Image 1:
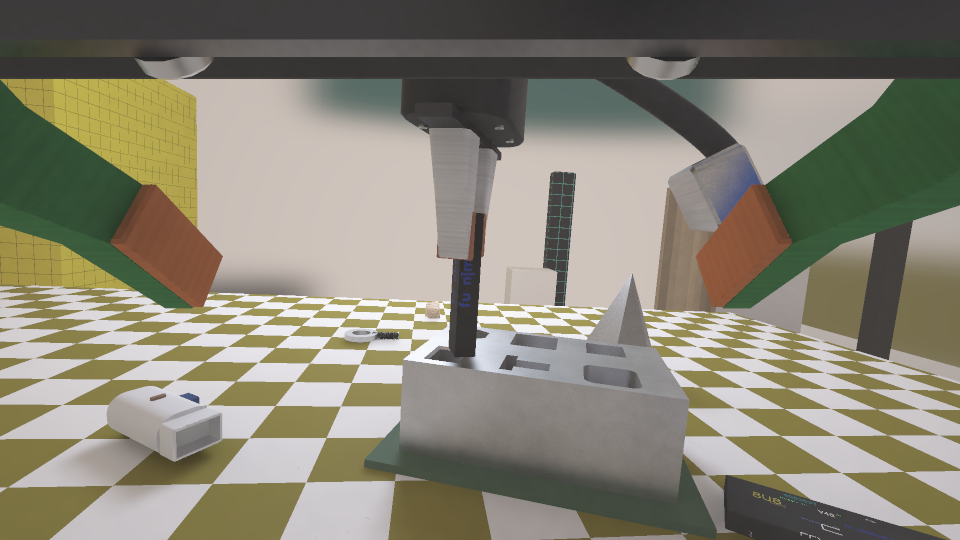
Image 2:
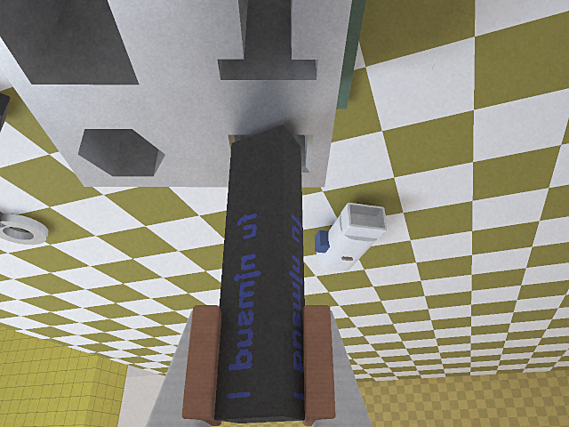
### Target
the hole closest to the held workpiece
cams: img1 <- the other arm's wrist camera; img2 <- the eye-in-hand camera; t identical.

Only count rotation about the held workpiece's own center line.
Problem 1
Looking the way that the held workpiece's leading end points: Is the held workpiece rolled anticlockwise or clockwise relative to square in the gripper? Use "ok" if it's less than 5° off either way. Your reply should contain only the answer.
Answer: Anticlockwise
